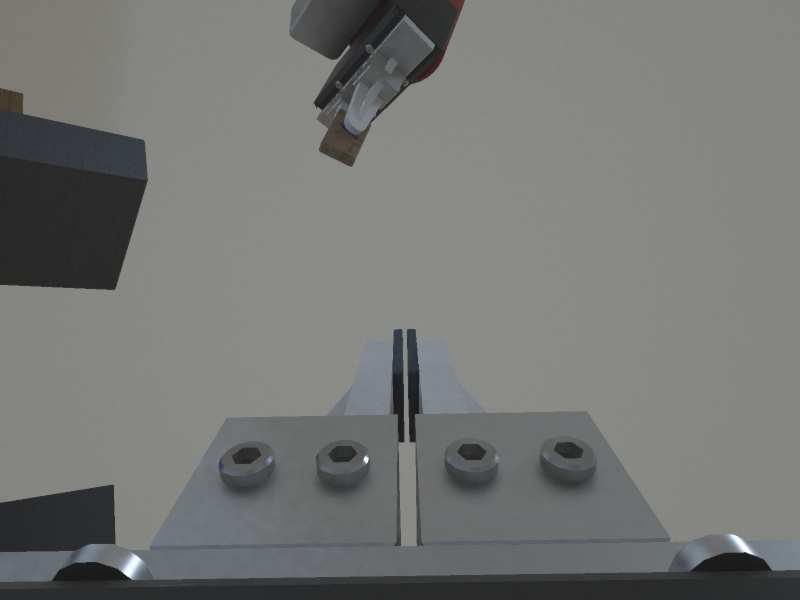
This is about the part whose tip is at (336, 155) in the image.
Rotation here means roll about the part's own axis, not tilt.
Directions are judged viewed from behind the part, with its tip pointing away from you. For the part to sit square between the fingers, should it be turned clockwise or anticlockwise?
anticlockwise

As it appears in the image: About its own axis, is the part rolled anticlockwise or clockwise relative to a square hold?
anticlockwise
